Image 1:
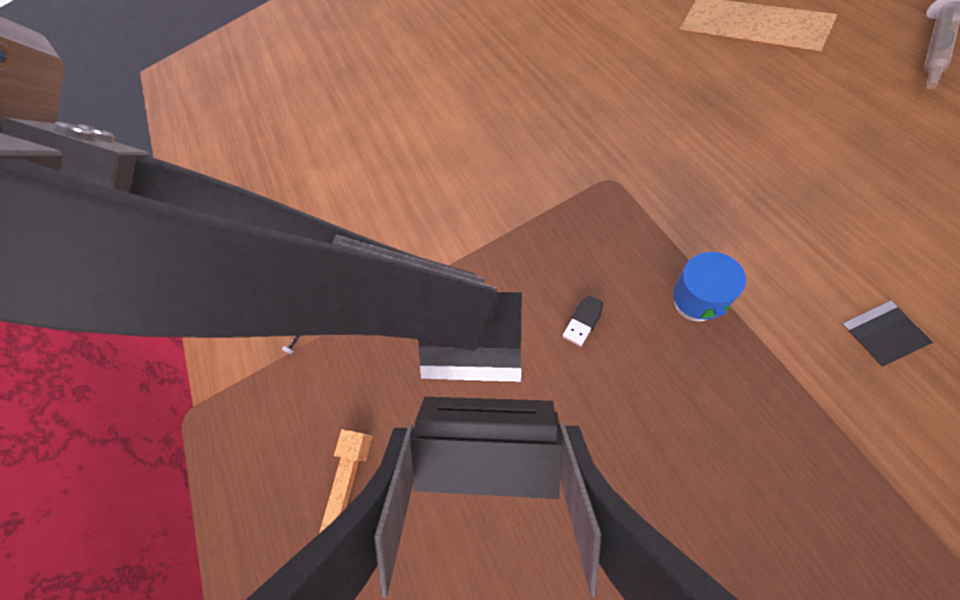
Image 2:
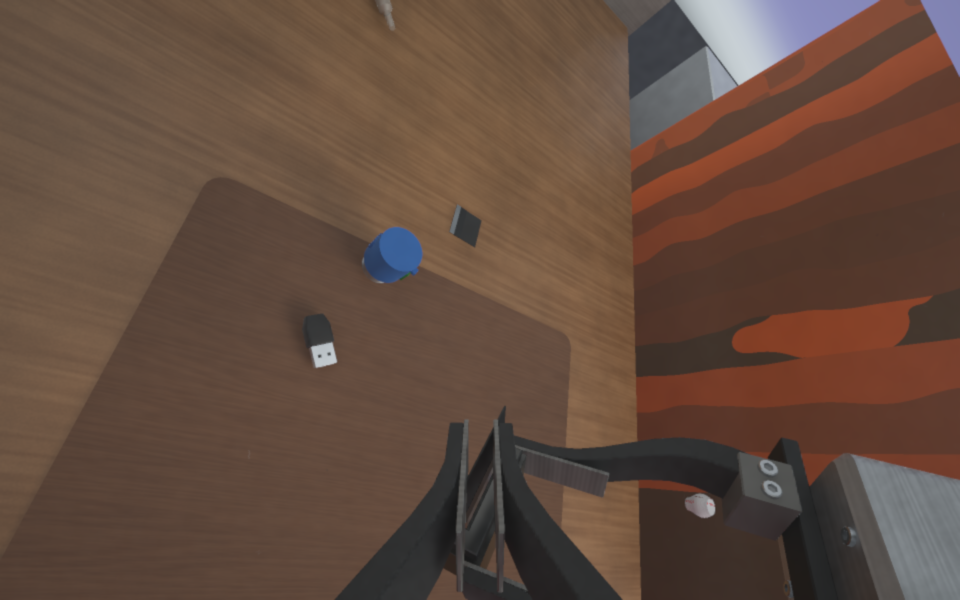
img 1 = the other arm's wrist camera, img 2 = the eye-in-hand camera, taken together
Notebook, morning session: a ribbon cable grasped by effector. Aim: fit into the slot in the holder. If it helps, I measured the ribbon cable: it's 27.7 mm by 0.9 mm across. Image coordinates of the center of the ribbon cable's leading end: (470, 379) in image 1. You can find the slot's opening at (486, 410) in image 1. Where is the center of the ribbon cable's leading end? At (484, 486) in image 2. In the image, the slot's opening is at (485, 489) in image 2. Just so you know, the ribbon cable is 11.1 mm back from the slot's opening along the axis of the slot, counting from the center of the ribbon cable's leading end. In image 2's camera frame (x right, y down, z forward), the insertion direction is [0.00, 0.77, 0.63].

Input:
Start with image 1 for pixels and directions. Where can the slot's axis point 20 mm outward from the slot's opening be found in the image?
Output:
(484, 347)

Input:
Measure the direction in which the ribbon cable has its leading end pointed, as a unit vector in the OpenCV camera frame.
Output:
[0.02, 0.94, 0.35]

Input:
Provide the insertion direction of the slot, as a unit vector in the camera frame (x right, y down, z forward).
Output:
[0.02, 0.94, 0.34]

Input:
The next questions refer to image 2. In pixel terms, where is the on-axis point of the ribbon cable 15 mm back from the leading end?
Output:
(485, 462)

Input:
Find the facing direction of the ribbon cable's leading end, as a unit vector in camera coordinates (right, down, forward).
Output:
[-0.01, 0.77, 0.63]

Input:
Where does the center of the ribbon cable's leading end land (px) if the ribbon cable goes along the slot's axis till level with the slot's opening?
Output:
(484, 502)

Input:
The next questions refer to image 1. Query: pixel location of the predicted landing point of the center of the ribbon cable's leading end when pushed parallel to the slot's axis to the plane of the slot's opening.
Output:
(471, 412)

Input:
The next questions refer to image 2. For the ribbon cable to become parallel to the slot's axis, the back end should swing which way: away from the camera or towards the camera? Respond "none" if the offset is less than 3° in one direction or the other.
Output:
none

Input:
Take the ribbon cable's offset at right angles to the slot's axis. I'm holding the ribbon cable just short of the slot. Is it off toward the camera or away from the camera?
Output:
It's off toward the camera.

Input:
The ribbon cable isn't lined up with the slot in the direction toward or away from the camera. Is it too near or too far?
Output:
Too near

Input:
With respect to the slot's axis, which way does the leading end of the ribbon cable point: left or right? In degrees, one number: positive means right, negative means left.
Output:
0

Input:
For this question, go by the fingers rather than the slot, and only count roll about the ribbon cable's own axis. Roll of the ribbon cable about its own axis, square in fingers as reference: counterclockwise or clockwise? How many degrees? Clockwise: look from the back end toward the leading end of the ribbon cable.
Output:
25° clockwise

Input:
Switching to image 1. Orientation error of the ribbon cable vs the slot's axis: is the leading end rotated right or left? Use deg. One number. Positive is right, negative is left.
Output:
0
